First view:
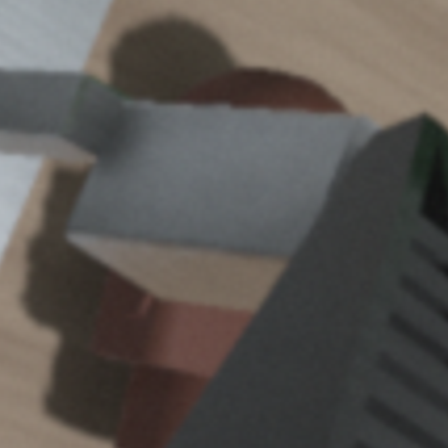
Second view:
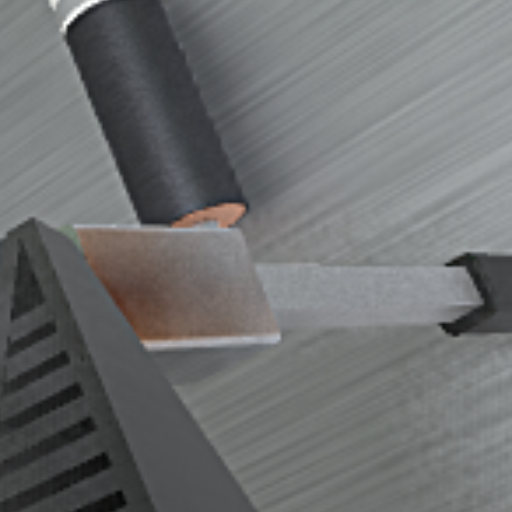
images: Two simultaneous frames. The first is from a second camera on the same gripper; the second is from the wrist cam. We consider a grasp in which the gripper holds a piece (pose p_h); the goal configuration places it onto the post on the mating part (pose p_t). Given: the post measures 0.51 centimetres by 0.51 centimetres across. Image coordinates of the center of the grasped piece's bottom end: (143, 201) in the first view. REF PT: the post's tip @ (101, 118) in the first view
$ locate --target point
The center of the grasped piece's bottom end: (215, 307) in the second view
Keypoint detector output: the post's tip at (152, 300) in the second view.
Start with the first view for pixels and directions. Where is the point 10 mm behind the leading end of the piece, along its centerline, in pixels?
(236, 210)

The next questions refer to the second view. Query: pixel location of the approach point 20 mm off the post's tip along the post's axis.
(12, 303)

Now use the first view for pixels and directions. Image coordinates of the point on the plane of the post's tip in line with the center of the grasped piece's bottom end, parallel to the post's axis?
(140, 200)

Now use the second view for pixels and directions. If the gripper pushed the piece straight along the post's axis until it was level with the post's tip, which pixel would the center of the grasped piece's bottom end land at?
(216, 307)

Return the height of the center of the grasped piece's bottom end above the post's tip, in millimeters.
0.2

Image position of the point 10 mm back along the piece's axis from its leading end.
(148, 309)

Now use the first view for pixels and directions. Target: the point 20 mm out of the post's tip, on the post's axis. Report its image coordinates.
(299, 133)

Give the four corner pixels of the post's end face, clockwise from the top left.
(90, 77), (133, 103), (112, 159), (68, 134)

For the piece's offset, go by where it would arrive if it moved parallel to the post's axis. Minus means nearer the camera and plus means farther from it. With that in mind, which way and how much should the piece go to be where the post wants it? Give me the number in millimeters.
-4.4 mm

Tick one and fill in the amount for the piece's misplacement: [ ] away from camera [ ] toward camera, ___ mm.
Away from camera, 4.4 mm

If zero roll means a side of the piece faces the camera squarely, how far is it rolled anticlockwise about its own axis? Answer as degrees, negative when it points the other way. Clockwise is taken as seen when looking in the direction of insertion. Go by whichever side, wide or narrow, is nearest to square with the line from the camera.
-23

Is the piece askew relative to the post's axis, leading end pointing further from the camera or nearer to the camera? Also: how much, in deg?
0 degrees
